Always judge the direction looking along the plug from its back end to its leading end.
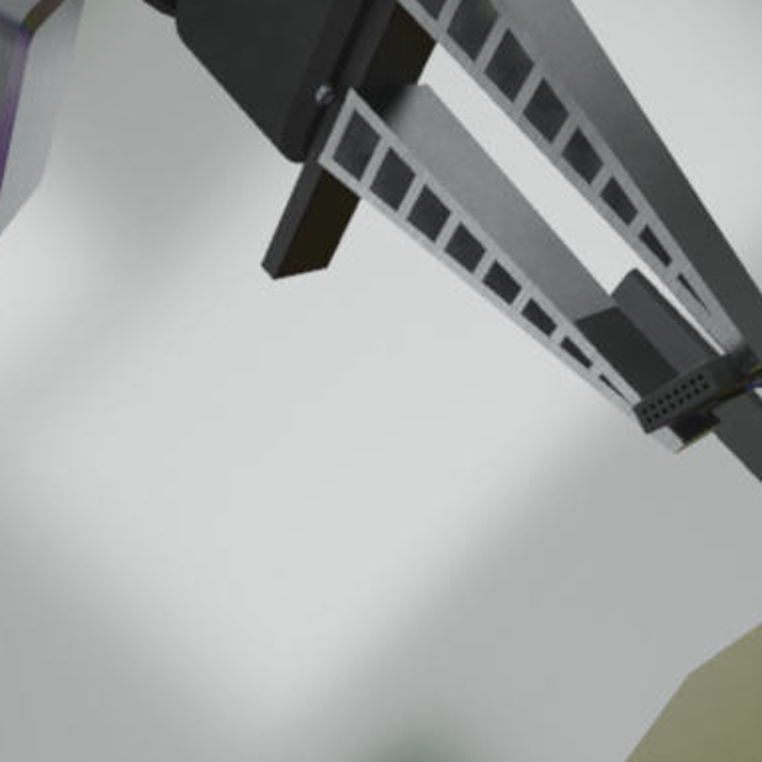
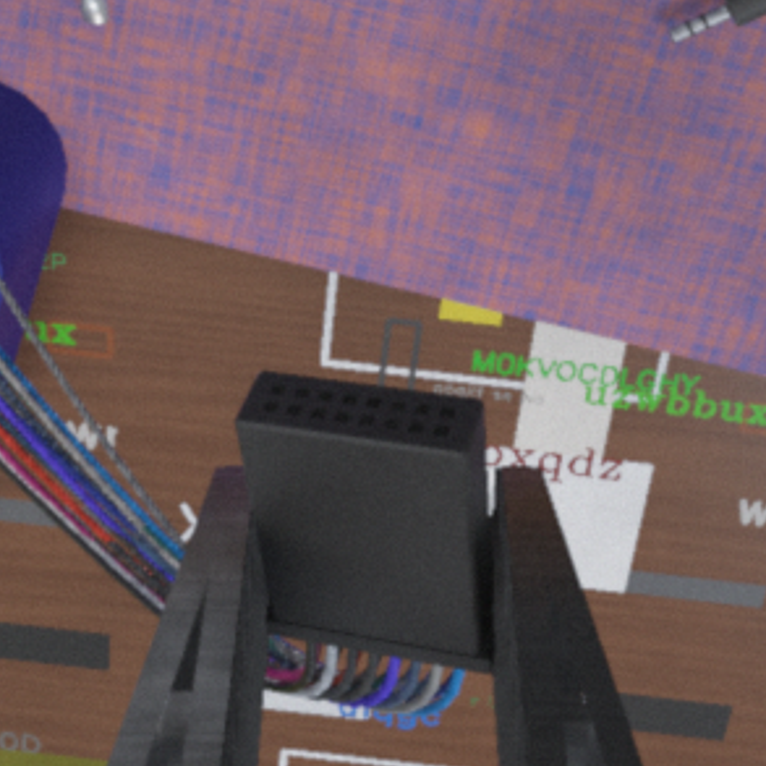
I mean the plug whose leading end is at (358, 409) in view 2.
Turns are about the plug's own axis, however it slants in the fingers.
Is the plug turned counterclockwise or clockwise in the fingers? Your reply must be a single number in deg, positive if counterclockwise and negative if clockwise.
15

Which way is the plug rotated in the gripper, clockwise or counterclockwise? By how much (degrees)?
counterclockwise, 15 deg
